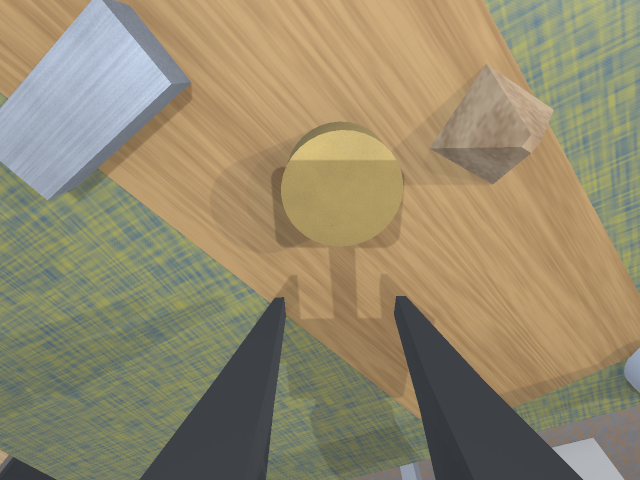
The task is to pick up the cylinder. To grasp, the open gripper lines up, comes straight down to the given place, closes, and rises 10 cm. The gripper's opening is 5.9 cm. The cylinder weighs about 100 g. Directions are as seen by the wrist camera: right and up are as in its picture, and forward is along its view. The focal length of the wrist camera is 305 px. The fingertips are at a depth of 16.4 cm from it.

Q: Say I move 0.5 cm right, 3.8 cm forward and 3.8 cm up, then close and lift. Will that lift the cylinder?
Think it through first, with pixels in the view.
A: Open fingertips: (298, 235) and (388, 234)
Their height above the table: 1.6 cm
Way in: clear.
The fingers overlap it by 1.5 cm from their tips.
They meet a corner or a slope.
That's too steep for friction to hold.
Answer: No.
